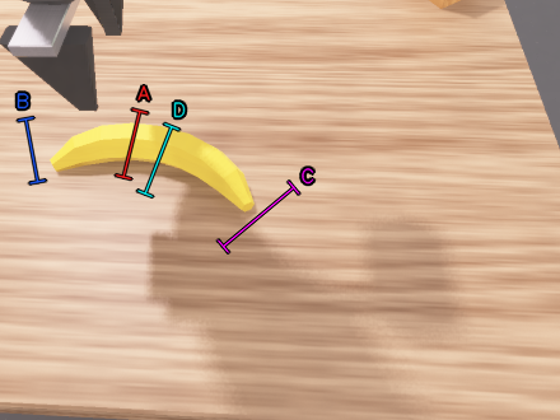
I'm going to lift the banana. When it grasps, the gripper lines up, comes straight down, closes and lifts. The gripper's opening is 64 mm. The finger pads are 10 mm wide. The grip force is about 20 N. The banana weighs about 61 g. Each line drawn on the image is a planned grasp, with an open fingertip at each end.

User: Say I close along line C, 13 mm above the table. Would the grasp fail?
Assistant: Yes
